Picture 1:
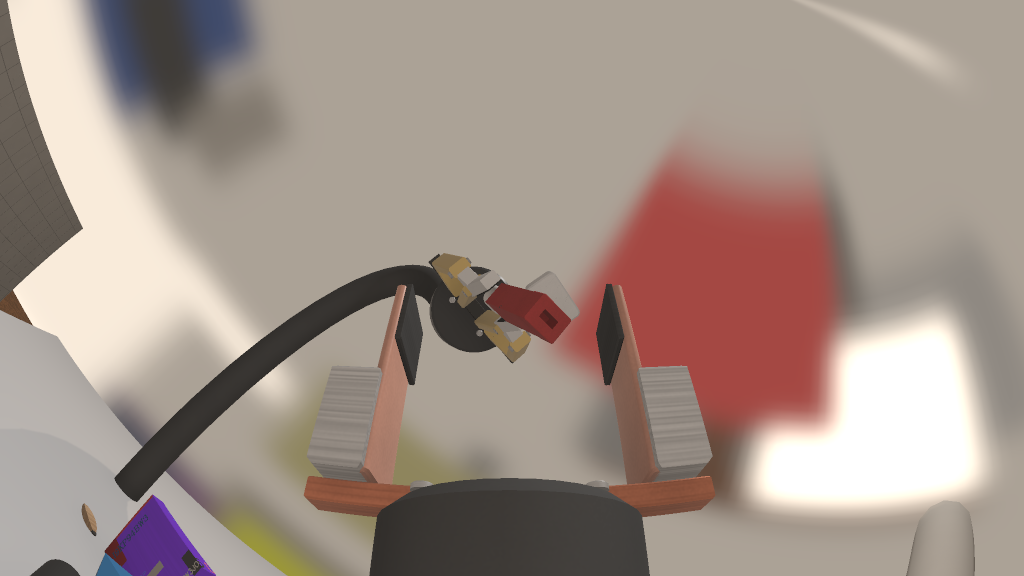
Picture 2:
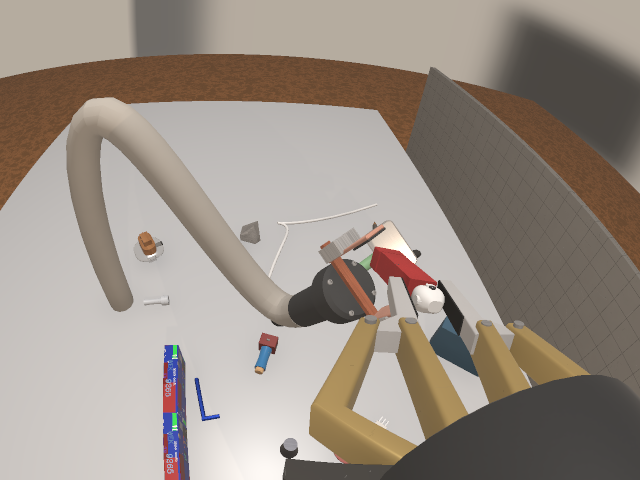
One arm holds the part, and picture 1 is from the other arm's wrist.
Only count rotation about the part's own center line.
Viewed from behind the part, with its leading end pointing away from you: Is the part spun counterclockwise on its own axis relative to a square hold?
No
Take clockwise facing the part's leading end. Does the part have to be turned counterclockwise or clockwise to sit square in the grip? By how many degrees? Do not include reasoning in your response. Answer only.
Clockwise, 10°
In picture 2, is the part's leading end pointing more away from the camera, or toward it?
Away
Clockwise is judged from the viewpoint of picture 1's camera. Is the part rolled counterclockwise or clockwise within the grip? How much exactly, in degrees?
Counterclockwise, 10°
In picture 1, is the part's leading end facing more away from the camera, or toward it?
Toward
